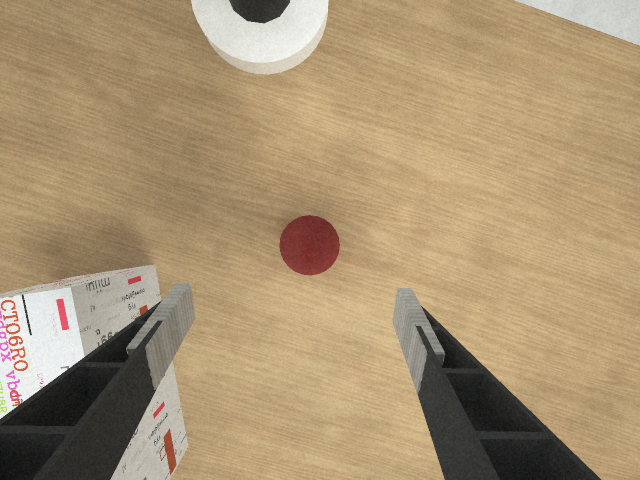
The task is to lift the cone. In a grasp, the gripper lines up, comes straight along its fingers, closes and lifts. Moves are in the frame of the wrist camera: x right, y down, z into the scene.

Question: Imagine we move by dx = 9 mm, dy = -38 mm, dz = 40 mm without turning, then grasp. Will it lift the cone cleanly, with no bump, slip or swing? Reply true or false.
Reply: false

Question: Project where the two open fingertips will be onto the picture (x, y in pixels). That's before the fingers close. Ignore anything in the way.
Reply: (235, 222) and (394, 226)

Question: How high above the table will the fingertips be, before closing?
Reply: 49 mm

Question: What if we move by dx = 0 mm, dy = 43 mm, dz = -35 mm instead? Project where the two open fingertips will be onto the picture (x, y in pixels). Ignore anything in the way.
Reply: (155, 443) and (416, 445)

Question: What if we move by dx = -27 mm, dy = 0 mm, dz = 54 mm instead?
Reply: (184, 284) and (332, 288)

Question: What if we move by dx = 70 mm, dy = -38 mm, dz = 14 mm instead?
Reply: (344, 219) and (526, 225)
